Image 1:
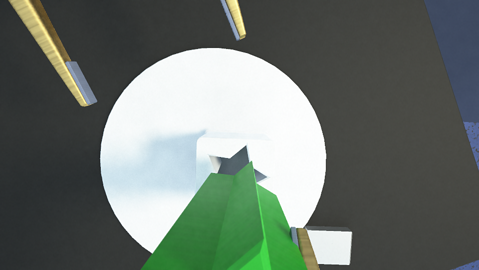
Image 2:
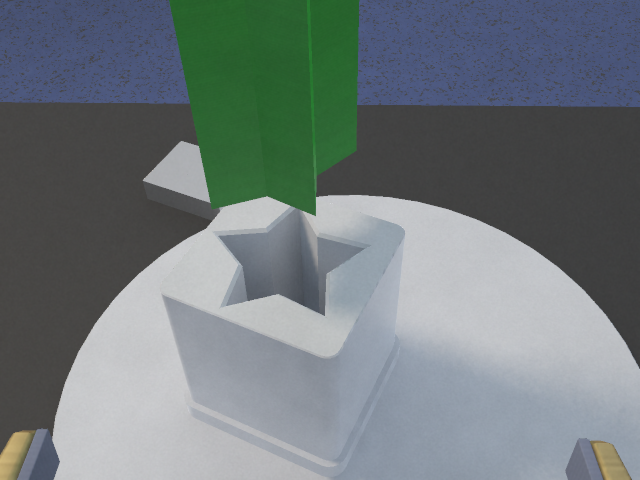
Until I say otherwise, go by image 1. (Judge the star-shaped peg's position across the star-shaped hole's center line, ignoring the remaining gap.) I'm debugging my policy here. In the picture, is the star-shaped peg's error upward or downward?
Downward

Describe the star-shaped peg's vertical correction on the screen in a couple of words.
Move it up

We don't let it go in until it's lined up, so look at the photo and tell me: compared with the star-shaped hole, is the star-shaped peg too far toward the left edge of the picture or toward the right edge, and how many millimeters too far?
Toward the right edge, 4 mm

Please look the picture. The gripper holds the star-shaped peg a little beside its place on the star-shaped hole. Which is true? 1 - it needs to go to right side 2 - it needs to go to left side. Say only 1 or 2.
2

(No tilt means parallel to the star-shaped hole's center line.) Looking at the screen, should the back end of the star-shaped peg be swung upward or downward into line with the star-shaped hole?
downward

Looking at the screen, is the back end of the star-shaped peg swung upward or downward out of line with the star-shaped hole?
upward

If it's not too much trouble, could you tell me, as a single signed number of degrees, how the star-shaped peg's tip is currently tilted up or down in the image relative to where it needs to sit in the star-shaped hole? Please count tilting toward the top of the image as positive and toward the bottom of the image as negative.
-3°
